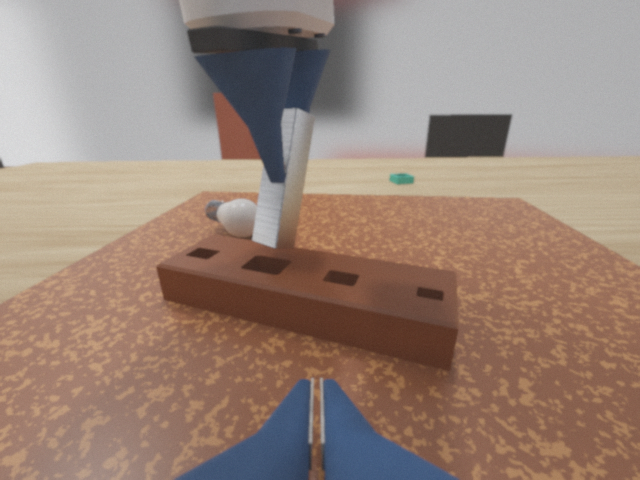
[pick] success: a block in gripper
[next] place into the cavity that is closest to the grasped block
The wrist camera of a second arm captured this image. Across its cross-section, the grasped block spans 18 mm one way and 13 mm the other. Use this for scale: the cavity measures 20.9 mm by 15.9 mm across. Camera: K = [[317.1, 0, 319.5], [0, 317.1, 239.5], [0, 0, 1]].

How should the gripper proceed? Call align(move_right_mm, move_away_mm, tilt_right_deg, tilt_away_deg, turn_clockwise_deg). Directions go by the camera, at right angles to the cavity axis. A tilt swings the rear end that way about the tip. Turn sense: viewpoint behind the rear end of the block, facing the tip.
align(-3.9, -5.9, -13, -14, -22)
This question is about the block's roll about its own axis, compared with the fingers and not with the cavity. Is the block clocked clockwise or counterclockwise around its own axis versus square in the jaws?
clockwise
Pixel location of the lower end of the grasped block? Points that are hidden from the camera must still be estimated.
[273, 244]
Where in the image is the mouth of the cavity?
[266, 264]
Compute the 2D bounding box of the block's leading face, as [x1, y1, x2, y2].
[251, 240, 294, 248]
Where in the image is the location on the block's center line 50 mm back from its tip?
[288, 142]
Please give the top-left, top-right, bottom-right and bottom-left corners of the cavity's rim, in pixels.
[238, 268], [256, 254], [293, 260], [278, 275]
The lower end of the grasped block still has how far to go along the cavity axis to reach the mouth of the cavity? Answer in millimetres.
7.6 mm
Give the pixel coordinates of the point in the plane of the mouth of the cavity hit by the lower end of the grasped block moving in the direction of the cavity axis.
[274, 258]
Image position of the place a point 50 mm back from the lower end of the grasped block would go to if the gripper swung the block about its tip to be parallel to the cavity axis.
[265, 139]
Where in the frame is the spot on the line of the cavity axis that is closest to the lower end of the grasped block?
[265, 250]
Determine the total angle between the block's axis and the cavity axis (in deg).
19.0°
